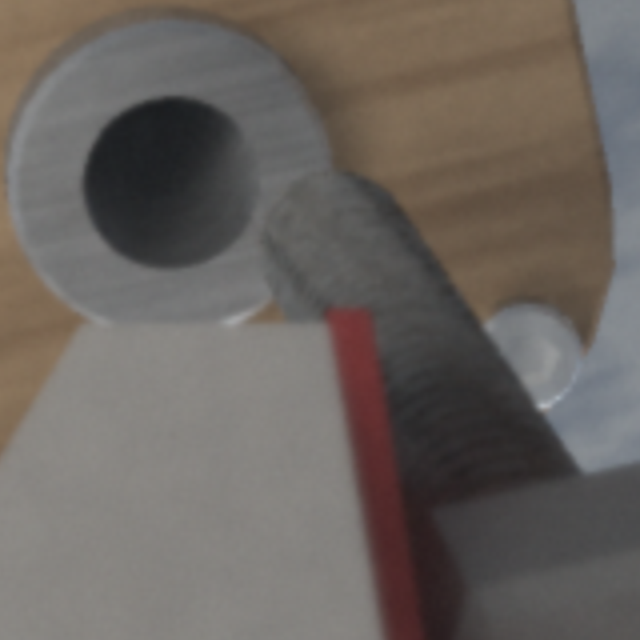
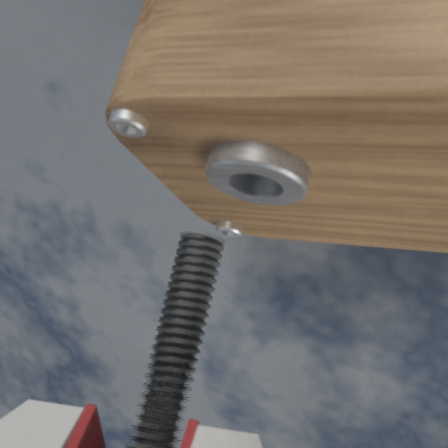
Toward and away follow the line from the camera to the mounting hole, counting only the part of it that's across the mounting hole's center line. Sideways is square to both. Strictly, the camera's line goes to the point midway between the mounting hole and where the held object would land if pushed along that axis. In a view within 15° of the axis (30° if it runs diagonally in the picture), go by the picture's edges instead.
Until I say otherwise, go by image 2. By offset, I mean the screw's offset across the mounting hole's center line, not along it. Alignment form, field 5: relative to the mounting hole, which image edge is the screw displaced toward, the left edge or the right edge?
Left edge

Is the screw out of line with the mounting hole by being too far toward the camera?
No
